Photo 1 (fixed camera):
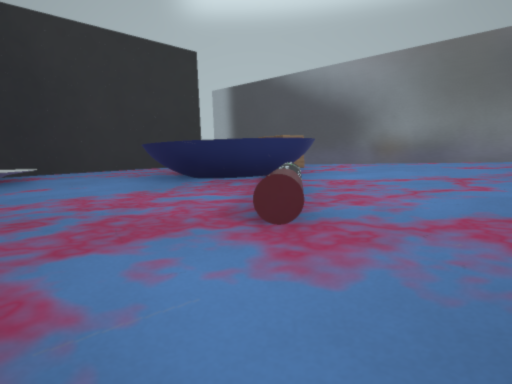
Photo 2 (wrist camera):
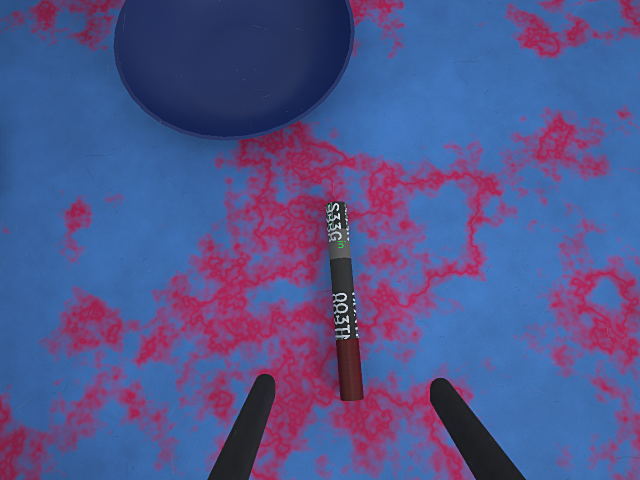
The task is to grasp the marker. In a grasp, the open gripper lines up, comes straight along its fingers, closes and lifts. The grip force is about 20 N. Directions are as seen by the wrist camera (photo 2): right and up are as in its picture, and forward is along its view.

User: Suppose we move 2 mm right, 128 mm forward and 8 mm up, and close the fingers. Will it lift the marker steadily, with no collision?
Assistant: Yes
